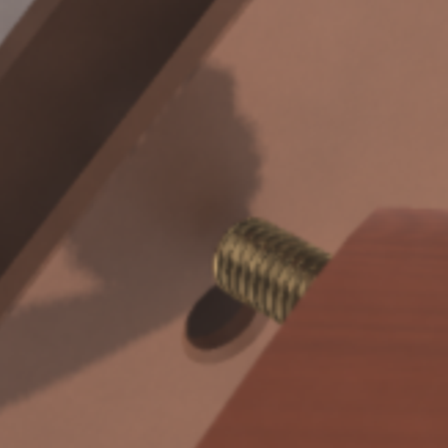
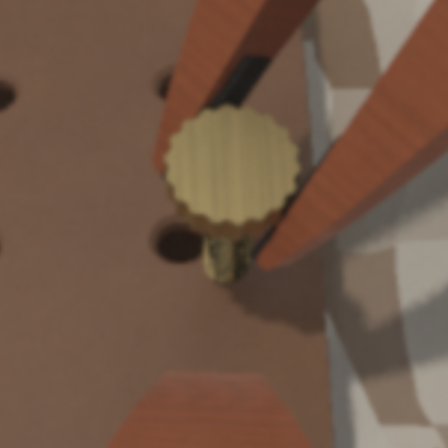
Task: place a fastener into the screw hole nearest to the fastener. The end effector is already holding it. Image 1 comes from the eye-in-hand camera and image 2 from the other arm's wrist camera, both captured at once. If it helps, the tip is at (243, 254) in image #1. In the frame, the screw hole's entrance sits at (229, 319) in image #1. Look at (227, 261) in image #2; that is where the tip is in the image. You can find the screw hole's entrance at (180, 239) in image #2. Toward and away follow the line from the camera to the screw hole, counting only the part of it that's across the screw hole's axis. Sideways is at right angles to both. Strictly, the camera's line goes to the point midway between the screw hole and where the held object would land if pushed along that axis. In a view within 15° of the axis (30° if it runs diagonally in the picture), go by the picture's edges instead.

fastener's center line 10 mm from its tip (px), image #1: (299, 286)
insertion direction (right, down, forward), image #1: [-0.63, -0.52, 0.57]
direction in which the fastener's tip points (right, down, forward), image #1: [-0.72, -0.36, 0.60]
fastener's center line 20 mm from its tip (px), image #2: (229, 220)
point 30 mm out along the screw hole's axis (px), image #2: (173, 150)
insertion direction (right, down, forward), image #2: [0.04, 0.47, 0.88]
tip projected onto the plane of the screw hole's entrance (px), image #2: (227, 271)
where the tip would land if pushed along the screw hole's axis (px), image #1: (226, 238)
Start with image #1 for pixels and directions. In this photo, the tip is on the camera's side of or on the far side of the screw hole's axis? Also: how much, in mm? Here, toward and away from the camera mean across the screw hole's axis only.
11.4 mm to the camera's side
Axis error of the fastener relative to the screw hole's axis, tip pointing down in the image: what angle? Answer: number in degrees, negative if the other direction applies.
10.0
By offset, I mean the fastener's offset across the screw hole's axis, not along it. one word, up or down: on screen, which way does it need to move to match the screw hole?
down
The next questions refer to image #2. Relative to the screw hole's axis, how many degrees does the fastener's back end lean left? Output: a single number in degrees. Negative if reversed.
-1.5
